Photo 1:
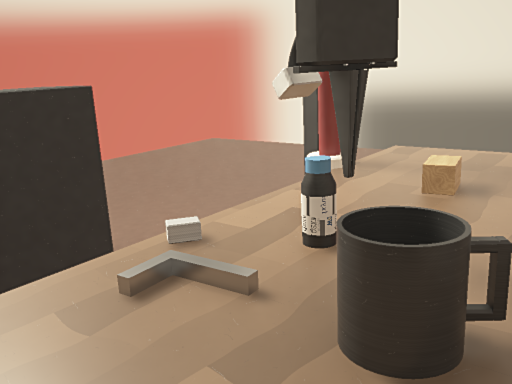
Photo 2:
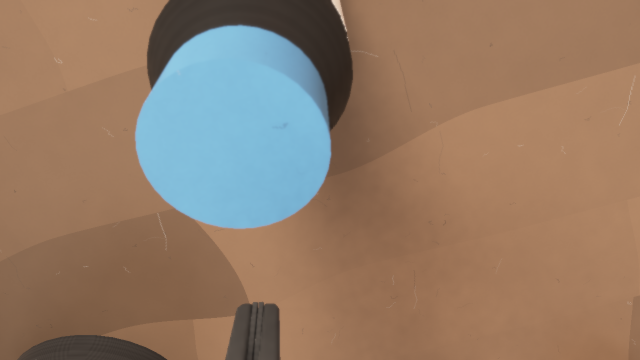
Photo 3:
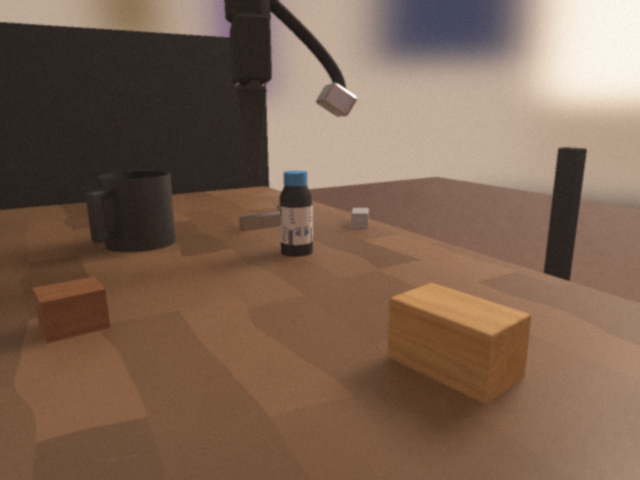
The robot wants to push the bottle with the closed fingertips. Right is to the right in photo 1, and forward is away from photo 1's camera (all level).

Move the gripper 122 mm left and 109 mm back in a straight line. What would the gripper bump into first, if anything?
Nothing
